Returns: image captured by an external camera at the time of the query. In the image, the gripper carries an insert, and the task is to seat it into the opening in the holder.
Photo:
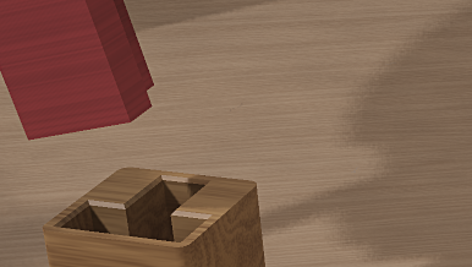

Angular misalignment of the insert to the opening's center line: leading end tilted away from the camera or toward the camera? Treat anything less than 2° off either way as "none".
Toward
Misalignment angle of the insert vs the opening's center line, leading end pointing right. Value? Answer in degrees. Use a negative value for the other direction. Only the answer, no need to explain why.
+12
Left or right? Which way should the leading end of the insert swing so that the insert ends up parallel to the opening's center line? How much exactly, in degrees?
12° left
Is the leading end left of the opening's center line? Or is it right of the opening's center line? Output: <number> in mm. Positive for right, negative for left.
-7.0
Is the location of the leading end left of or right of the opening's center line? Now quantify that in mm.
7.0 mm left
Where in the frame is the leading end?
(110,109)
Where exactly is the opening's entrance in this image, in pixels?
(152,205)
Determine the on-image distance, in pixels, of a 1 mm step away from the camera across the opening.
1.5
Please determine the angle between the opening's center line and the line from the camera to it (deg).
67
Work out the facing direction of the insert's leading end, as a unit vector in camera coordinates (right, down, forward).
[0.26, 0.89, 0.38]
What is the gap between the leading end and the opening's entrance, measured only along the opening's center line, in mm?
28.6
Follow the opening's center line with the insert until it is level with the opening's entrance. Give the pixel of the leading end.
(125,210)
